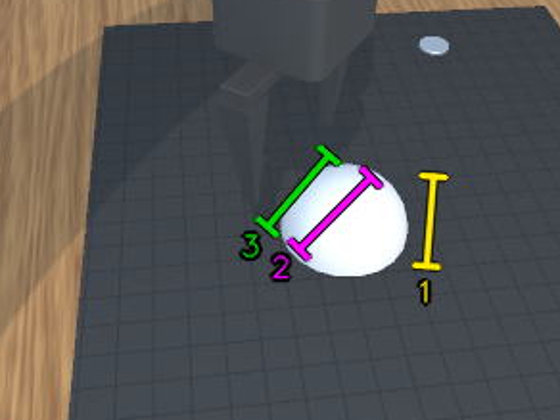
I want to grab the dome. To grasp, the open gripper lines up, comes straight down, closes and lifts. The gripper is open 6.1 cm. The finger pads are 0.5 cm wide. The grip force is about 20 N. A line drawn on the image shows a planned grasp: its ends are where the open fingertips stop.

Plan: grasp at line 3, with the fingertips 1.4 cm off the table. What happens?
A finger catches its edge, and pushes it aside.
